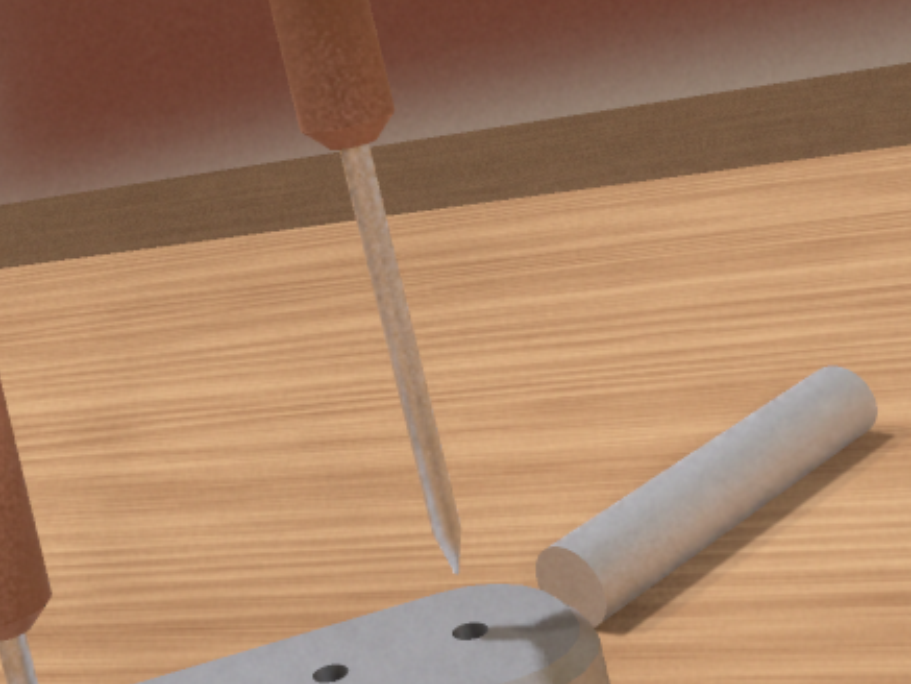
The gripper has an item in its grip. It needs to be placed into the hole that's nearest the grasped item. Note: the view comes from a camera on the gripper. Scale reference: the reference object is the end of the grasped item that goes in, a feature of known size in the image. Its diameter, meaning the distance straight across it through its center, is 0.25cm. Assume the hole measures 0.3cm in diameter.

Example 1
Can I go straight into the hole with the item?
Yes. It's lined up and straight, so slide it straight in.
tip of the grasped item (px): [457, 573]
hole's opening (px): [470, 631]
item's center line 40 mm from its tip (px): [342, 100]
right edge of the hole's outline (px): [488, 628]
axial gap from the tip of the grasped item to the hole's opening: 5.1 mm
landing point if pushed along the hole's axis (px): [471, 633]
